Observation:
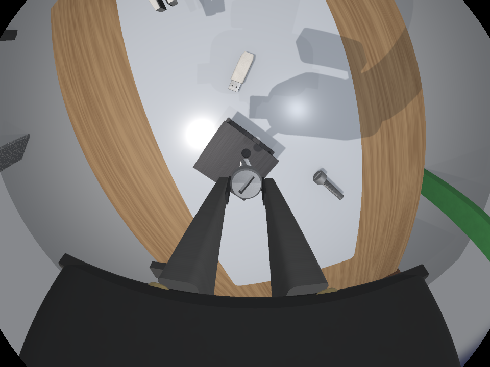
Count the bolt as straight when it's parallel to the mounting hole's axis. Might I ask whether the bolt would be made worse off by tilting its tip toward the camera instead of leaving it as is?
No
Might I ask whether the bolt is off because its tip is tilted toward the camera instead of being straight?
No
